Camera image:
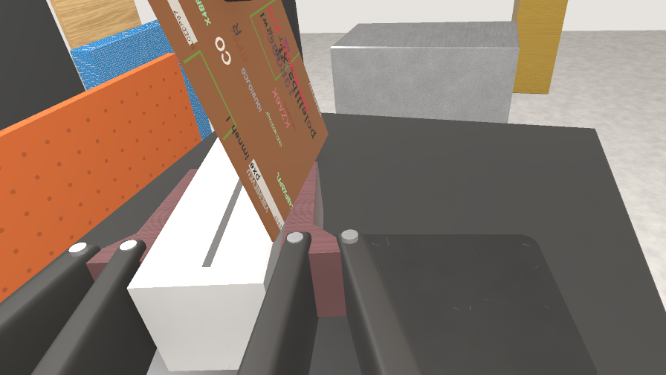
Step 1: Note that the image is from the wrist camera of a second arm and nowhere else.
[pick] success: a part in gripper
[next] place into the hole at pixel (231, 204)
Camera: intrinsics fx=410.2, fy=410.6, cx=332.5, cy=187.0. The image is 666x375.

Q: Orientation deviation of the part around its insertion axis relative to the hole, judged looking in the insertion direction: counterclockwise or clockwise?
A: clockwise

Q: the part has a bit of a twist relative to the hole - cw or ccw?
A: cw

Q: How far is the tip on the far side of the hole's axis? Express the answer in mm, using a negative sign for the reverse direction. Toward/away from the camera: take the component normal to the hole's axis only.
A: -7

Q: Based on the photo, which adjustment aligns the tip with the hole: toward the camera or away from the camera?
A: Away

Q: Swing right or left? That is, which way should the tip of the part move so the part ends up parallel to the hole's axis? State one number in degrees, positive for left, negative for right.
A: 12

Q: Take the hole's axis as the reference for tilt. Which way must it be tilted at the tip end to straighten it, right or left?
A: left

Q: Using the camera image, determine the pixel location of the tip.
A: (305, 179)

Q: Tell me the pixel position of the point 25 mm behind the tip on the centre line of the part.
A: (273, 103)

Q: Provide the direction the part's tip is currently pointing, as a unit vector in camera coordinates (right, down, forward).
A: [0.30, 0.80, 0.52]

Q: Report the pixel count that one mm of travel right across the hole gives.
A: 3.3

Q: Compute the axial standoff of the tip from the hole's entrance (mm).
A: 8

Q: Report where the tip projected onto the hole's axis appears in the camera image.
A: (225, 182)

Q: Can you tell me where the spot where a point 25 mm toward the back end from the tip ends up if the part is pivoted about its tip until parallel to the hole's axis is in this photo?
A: (293, 99)

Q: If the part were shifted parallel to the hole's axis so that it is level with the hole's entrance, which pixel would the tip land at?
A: (308, 202)
